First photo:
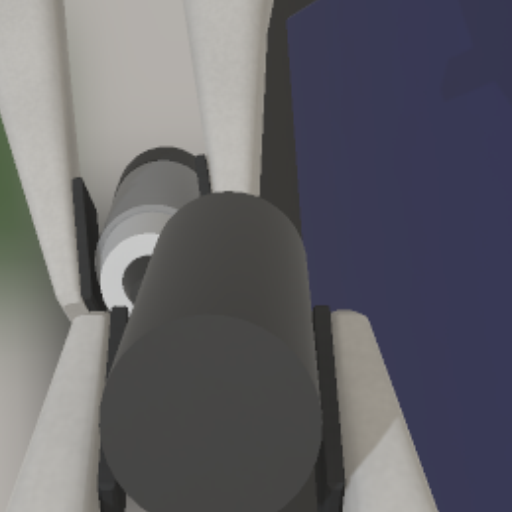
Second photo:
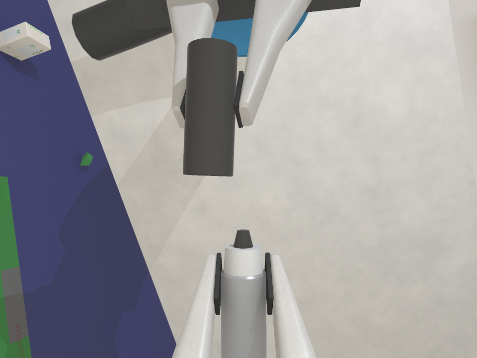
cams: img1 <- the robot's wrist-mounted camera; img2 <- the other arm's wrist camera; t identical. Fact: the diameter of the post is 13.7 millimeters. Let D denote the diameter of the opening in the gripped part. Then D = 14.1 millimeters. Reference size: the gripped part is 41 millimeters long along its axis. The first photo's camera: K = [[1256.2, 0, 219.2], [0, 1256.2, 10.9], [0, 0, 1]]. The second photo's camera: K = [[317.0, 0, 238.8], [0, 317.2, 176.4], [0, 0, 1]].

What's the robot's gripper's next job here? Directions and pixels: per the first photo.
Tilt the gripped part's rear end 2° to the right, pivoting on its leading end. Shift the gripped part 8.9 mm to the left and 9.7 mm further from the camera. Then guide it straight on.
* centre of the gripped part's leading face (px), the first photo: (229, 266)
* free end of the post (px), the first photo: (147, 295)
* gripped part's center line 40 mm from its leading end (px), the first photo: (210, 419)
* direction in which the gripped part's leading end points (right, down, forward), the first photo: [0.04, -0.07, 1.00]
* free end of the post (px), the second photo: (243, 230)
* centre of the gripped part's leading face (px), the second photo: (208, 175)
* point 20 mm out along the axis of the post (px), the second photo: (242, 171)
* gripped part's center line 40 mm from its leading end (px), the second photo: (212, 52)
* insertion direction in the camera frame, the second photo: [0.01, 1.00, -0.02]
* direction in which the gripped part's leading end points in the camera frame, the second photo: [-0.04, 1.00, -0.01]
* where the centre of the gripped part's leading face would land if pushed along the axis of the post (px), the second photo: (208, 233)
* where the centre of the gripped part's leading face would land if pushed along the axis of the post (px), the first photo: (228, 222)
